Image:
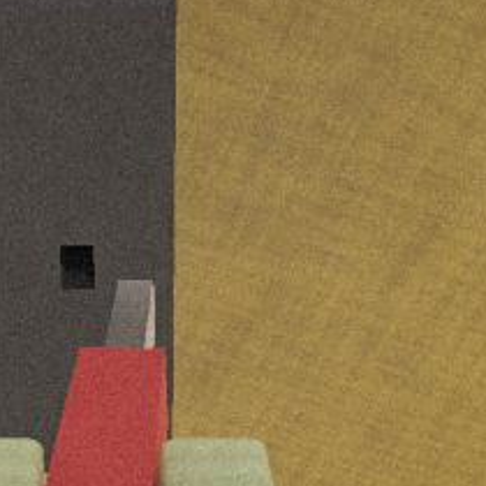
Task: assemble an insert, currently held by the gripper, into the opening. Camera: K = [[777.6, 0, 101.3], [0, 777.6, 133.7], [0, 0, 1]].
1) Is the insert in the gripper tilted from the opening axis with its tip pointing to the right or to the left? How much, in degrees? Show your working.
Tip at (137, 302)
30 mm back along its center line: (110, 474)
If it were straight, that would be at (149, 478)
The difference has a component of 38.6 px to the left
At about 10.5 px/mm, that's 38.6 / 10.5 = 3.7 mm
Its rear end leans asin(3.7 / 30) = 7° that way, so its tip points to the right
Answer: Right, 7°
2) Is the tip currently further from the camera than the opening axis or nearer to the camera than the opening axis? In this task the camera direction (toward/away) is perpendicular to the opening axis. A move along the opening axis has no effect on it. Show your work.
Tip at (137, 302), opening at (77, 267)
Gap along the axis ≈ 15.8 mm
Pushed straight in, it lands at (133, 243)
Its miss has a component of 24.2 px nearer to the camera
Scale that way ≈ 5.81 px/mm
Offset = 24.2 / 5.81 = 4.2 mm
Answer: Nearer
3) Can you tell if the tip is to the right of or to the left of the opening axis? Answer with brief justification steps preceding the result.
Tip at (137, 302), opening at (77, 267)
Gap along the axis ≈ 15.8 mm
Pushed straight in, it lands at (133, 243)
Its miss has a component of 55.9 px to the right
Scale that way ≈ 6.61 px/mm
Offset = 55.9 / 6.61 = 8.5 mm
Answer: Right
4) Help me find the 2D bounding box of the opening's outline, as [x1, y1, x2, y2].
[59, 244, 95, 290]
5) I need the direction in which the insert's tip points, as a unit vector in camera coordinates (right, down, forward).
[0.13, -0.35, 0.93]
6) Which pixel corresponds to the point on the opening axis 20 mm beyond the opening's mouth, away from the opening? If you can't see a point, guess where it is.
(72, 348)
